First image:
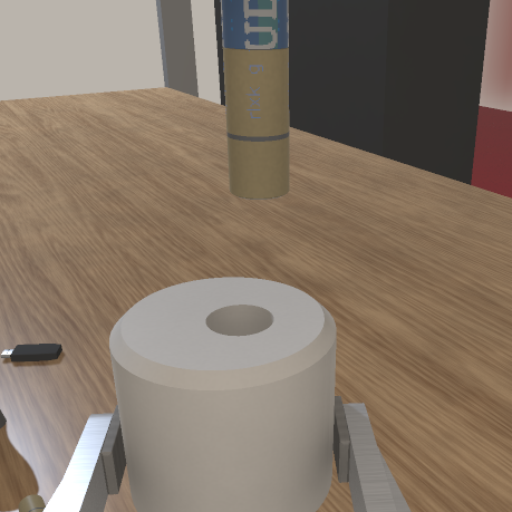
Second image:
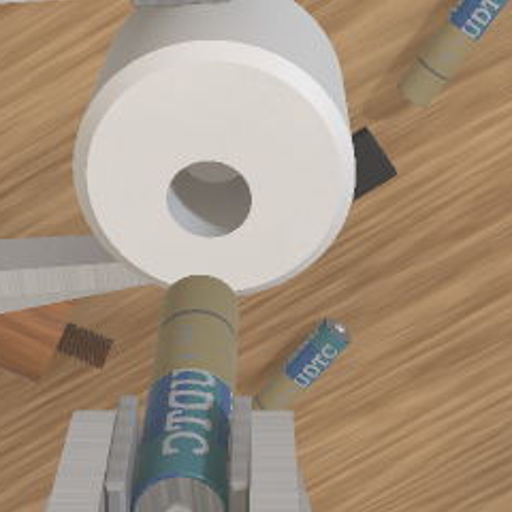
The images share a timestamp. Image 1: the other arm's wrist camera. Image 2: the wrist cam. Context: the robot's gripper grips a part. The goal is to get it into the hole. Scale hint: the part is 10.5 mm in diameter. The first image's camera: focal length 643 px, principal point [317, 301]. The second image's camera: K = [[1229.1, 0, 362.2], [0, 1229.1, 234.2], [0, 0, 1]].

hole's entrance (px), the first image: [239, 319]
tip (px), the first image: [259, 191]
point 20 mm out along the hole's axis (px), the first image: [235, 220]
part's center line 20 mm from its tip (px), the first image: [256, 71]
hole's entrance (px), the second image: [209, 199]
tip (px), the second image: [200, 306]
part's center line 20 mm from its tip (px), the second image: [192, 387]
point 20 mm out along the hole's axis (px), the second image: [203, 259]
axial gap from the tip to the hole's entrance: 25.4 mm
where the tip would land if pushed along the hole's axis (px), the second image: [208, 225]
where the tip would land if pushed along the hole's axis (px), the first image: [263, 320]

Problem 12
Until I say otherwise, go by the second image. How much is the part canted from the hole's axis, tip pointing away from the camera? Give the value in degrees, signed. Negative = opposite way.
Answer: 0

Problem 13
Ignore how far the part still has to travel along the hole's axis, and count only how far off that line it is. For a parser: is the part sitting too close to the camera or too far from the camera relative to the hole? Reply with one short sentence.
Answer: It is too far from the camera.

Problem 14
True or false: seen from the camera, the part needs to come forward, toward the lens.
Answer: True

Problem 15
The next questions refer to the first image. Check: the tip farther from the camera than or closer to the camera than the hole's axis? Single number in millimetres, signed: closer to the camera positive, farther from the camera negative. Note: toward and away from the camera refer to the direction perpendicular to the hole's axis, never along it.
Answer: 0.6

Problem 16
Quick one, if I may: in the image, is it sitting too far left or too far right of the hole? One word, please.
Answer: right

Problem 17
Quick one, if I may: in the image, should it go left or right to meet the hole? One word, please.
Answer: left
